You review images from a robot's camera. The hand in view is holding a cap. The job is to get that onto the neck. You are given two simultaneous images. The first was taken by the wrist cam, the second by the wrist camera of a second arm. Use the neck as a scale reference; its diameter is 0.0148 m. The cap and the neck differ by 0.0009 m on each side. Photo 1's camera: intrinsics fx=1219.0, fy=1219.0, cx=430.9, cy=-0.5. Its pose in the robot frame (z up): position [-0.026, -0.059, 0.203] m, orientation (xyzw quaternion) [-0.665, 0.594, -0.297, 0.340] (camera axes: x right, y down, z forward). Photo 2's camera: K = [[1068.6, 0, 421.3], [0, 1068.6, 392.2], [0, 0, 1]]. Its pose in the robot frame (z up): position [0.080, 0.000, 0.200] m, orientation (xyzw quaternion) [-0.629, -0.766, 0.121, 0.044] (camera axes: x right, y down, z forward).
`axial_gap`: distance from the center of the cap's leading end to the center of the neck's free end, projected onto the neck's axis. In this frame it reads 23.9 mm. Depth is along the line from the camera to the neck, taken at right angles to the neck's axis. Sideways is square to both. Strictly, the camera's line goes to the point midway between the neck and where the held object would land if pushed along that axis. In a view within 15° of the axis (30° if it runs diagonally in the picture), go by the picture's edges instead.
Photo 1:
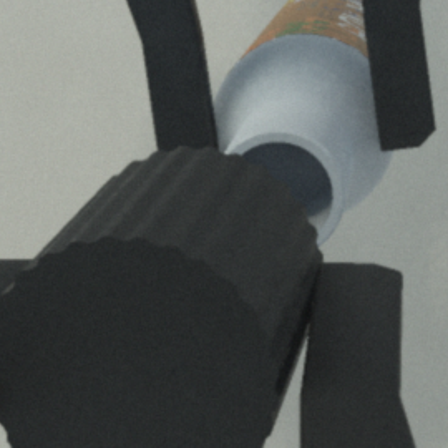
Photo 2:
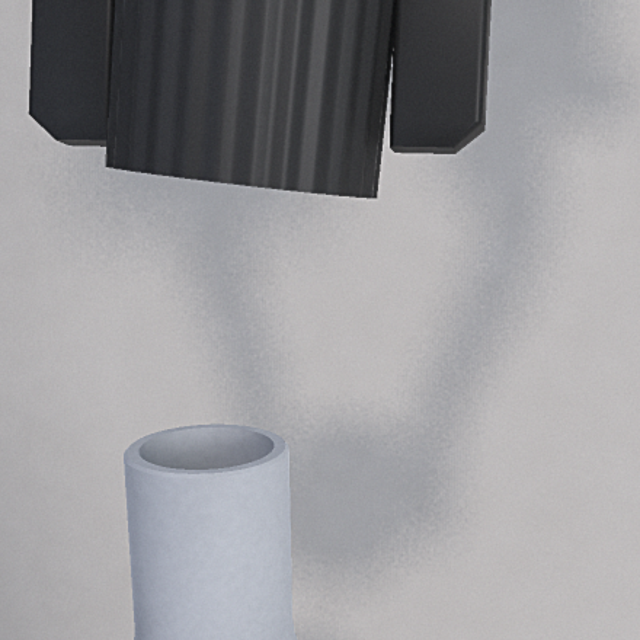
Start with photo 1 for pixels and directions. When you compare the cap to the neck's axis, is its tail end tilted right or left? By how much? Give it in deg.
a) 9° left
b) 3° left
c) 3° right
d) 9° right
b

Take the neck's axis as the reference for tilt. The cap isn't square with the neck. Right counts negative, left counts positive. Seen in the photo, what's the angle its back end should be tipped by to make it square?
-3°

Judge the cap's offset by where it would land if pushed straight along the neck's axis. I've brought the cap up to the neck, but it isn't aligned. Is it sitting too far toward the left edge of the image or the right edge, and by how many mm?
The left edge, 4.2 mm

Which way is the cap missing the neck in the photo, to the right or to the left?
It's missing it to the left.

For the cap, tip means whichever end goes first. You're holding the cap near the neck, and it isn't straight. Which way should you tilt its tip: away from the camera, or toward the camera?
away

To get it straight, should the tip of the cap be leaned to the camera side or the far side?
Lean it 7° to the far side.
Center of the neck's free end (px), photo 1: [277, 195]
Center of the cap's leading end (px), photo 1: [200, 264]
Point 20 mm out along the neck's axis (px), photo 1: [254, 255]
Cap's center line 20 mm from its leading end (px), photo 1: [130, 377]
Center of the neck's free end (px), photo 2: [207, 447]
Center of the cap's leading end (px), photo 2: [244, 182]
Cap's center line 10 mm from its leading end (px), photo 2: [254, 60]
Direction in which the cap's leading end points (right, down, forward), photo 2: [-0.12, 0.97, 0.19]
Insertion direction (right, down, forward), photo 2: [-0.01, 0.96, 0.27]
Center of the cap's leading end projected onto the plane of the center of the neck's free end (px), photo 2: [252, 451]
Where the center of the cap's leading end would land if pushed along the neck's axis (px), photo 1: [237, 191]
